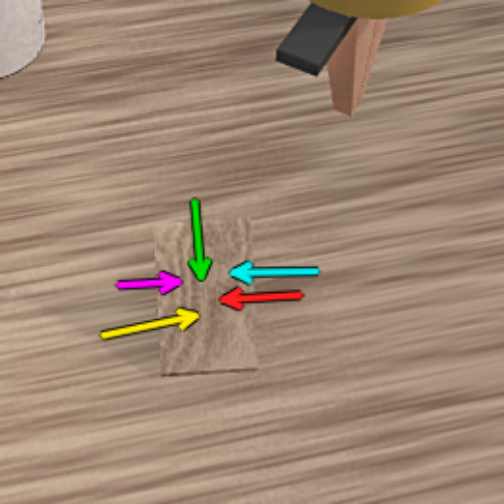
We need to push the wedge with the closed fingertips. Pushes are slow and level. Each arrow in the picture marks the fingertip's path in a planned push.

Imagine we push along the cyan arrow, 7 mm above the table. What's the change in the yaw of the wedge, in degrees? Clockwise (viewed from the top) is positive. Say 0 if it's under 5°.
-16
